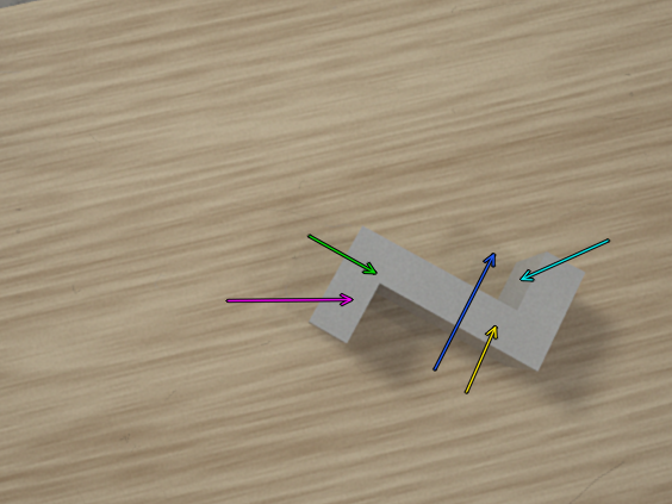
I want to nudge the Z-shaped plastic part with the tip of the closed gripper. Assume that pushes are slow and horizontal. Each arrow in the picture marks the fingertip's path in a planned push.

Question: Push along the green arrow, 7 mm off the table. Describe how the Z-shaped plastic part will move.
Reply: It slides along with almost no turn.
